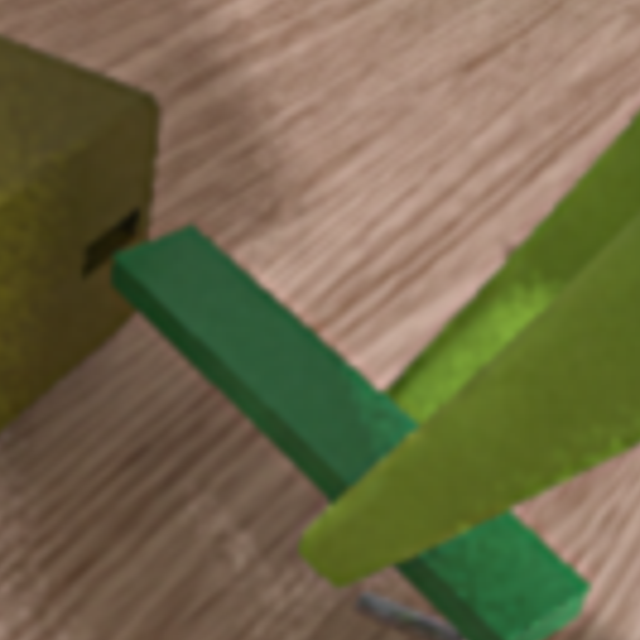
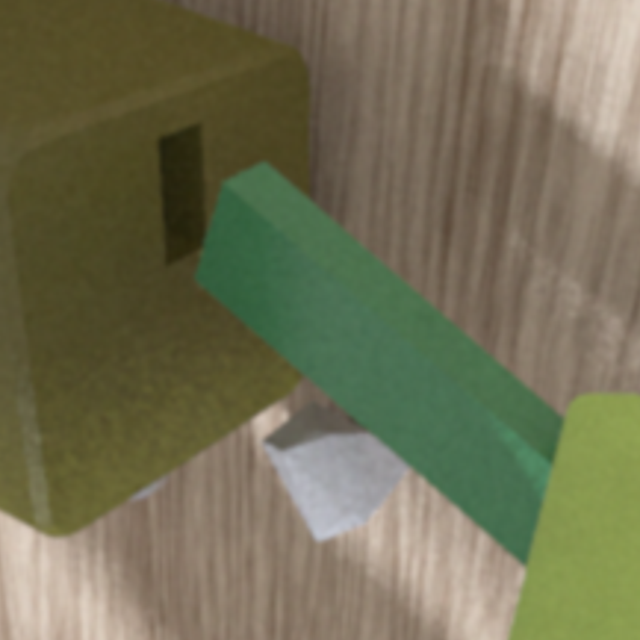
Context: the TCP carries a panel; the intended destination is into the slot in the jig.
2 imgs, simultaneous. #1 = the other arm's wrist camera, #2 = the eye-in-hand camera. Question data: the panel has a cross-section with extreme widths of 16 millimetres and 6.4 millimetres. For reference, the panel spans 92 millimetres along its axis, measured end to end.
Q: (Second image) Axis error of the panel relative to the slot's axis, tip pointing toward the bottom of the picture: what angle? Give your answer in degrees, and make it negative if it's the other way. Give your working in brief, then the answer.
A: Tip at (227, 220)
30 mm back along its center line: (423, 389)
If it were straight, that would be at (445, 310)
The difference has a component of 83.4 px toward the bottom of the picture
At about 9.1 px/mm, that's 83.4 / 9.1 = 9.2 mm
Its back end leans asin(9.2 / 30) = 18° that way, so its tip points toward the top of the picture
Answer: -18

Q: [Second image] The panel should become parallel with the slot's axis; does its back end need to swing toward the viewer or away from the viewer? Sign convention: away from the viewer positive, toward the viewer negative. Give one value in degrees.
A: -13
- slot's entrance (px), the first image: (111, 242)
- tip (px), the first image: (151, 253)
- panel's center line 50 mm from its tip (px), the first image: (346, 436)
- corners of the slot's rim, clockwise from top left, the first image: (84, 248), (140, 205), (137, 237), (81, 281)
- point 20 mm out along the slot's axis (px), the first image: (212, 290)
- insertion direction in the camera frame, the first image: [-0.77, -0.41, 0.50]
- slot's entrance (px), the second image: (183, 195)
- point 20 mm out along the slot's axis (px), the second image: (320, 251)
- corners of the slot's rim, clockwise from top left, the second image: (157, 138), (201, 121), (207, 246), (165, 267)
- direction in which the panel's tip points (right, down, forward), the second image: [-0.76, -0.64, 0.09]
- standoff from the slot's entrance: 8.0 mm
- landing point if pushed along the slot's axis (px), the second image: (174, 198)
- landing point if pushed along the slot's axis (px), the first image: (112, 235)

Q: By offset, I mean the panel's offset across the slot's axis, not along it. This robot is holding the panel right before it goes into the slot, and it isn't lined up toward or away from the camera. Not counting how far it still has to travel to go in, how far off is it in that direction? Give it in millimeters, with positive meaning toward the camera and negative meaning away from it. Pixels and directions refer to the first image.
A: +0.9 mm
